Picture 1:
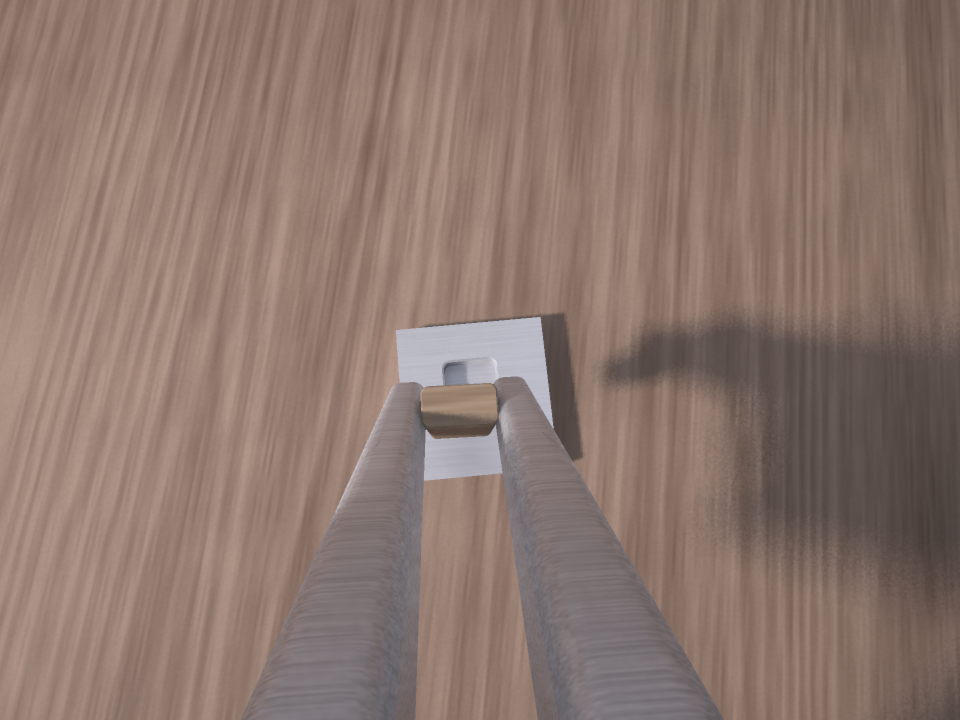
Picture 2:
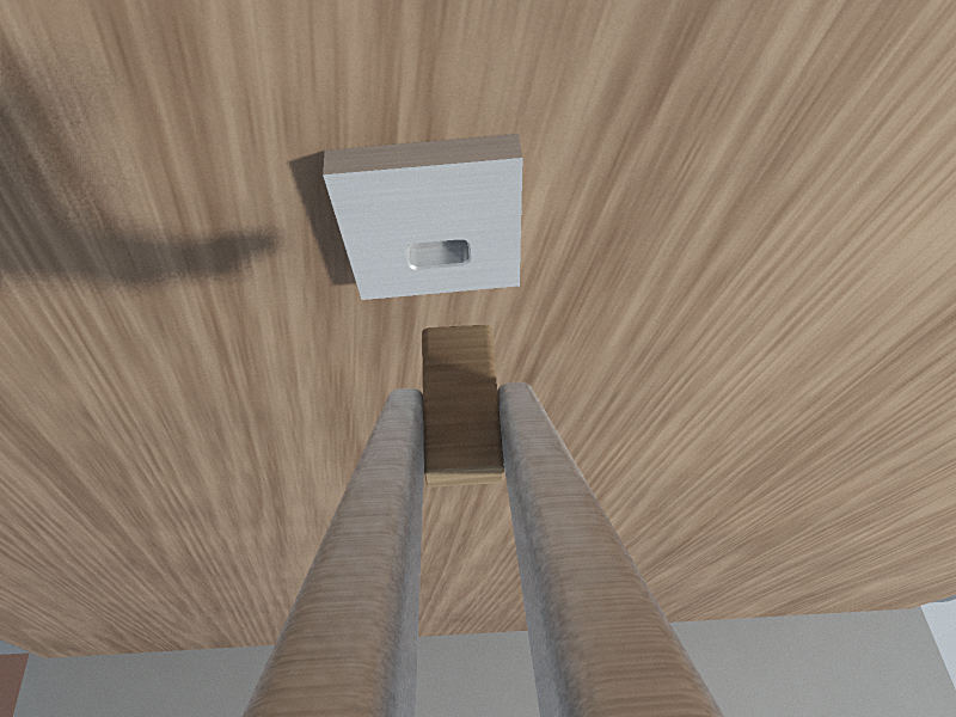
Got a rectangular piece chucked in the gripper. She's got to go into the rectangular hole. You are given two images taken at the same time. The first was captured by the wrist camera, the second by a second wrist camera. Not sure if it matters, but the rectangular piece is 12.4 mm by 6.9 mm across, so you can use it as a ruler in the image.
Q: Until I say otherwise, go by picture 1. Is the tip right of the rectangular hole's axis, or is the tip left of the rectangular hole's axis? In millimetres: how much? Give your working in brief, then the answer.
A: Tip at (460, 420), rectangular hole at (470, 375)
Gap along the axis ≈ 31.9 mm
Pushed straight in, it lands at (463, 431)
Its miss has a component of 6.6 px left
Scale that way ≈ 3.91 px/mm
Offset = 6.6 / 3.91 = 1.7 mm
Answer: 1.7 mm left
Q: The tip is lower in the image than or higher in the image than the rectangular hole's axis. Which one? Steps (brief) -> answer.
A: Tip at (460, 420), rectangular hole at (470, 375)
Gap along the axis ≈ 31.9 mm
Pushed straight in, it lands at (463, 431)
Its miss has a component of 56.2 px down in the image
Scale that way ≈ 3.89 px/mm
Offset = 56.2 / 3.89 = 14.4 mm
Answer: lower
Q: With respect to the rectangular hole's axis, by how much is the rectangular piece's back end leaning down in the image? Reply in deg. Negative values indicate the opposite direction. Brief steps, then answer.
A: Tip at (460, 420)
20 mm back along its center line: (459, 410)
If it were straight, that would be at (457, 410)
The difference has a component of 0.6 px up in the image
At about 5.84 px/mm, that's 0.6 / 5.84 = 0.1 mm
Its back end leans asin(0.1 / 20) = 0° that way
Answer: 0
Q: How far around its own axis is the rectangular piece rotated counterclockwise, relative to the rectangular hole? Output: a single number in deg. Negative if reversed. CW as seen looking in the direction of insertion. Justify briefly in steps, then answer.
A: Across its tip, its midline runs from (429, 422) to (490, 418)
Matched to the rectangular hole, that would run from (429, 423) to (490, 417)
So it's rolled about 2° clockwise
Answer: -2
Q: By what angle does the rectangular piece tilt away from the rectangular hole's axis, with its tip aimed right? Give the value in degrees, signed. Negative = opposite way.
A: -1
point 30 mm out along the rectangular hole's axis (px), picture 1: (469, 352)
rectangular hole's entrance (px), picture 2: (438, 254)
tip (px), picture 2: (457, 336)
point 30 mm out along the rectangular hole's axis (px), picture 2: (446, 369)
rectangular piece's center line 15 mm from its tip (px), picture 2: (461, 410)
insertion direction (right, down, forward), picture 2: [-0.08, -0.84, 0.53]
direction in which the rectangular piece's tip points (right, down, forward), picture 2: [-0.06, -0.85, 0.53]
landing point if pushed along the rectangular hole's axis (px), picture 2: (447, 207)
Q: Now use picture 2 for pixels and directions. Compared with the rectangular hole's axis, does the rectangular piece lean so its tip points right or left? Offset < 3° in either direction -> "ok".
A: ok
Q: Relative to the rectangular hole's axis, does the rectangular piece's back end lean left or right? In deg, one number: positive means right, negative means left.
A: -1
